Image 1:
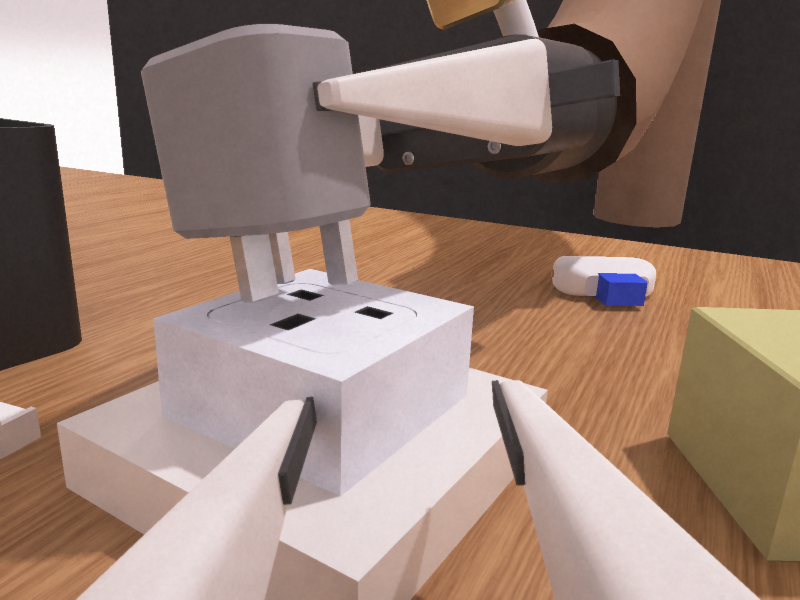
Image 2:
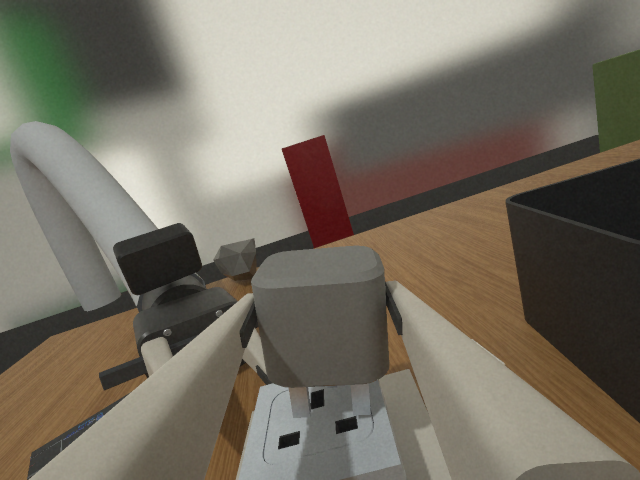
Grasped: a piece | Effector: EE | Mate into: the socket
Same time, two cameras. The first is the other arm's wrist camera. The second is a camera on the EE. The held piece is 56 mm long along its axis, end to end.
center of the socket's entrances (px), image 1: [314, 313]
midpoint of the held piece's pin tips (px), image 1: [284, 291]
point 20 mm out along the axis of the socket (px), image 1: [313, 232]
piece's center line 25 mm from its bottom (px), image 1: [266, 188]
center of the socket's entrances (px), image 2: [317, 412]
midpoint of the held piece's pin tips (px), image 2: [332, 394]
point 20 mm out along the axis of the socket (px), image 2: [301, 371]
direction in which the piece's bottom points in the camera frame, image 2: [0.10, 0.96, 0.26]
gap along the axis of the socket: 0.0044 m
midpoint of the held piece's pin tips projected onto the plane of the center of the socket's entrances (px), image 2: [335, 403]
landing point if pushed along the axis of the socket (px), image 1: [284, 309]
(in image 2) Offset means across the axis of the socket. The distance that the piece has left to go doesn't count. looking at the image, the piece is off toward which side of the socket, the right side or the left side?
the right side
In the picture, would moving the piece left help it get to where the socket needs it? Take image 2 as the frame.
Yes
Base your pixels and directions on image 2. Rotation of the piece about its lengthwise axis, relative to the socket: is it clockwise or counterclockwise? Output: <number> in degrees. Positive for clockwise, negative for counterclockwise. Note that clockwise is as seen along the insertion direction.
+4
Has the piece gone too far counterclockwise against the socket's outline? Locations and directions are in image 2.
No
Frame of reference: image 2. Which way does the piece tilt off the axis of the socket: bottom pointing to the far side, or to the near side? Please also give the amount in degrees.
3 degrees to the far side
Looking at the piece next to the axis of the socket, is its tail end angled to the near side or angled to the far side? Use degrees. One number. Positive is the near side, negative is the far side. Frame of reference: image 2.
+3
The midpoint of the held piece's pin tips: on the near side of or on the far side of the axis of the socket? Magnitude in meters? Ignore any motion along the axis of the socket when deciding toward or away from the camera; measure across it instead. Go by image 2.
0.0004 m to the far side
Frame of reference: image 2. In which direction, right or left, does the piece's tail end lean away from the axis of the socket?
right
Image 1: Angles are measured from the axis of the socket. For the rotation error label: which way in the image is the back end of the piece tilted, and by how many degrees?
Left, 8°
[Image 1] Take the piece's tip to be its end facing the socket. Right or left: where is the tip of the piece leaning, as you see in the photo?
right
